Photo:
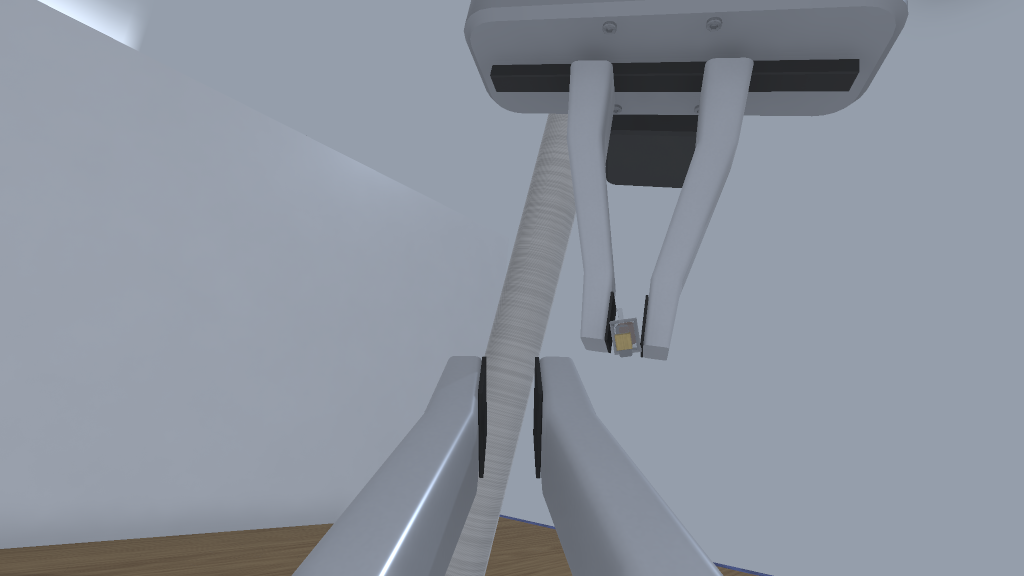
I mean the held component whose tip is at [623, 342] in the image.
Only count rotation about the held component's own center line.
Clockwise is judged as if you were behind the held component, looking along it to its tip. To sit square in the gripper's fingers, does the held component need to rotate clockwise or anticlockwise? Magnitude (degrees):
14.7° anticlockwise
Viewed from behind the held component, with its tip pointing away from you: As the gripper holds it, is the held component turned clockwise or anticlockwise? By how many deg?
14.7° clockwise
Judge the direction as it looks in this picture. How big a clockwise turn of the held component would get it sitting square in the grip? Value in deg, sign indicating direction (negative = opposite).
14.7
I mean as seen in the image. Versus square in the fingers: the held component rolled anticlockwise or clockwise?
Anticlockwise
